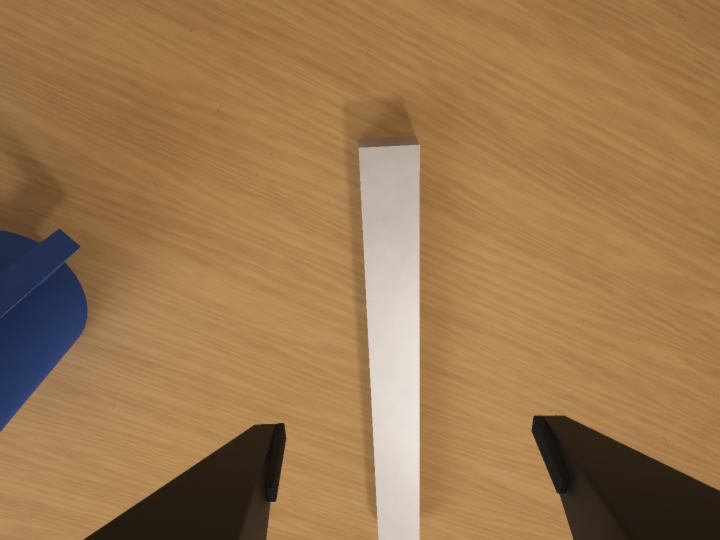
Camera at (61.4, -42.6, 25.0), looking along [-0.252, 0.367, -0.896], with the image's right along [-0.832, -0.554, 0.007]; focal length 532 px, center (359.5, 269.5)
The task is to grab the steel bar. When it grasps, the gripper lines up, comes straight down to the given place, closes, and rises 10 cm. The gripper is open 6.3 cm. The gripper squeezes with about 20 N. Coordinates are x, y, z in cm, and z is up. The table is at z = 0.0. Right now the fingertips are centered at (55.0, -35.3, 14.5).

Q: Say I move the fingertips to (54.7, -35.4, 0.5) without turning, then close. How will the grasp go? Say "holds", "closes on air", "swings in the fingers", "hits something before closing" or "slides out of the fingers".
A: swings in the fingers

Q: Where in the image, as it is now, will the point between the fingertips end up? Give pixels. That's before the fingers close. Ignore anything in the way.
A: (389, 226)

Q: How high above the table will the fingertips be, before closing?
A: 0.5 cm

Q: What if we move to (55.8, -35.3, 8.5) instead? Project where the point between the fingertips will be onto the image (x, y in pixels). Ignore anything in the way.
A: (374, 295)

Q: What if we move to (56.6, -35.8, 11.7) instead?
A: (364, 323)

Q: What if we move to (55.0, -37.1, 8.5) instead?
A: (423, 269)

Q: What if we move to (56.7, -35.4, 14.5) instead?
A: (353, 394)

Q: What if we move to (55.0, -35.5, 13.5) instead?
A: (409, 395)

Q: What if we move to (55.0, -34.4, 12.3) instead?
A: (385, 391)

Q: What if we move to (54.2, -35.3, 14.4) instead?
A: (432, 434)

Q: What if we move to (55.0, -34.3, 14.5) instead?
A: (385, 451)
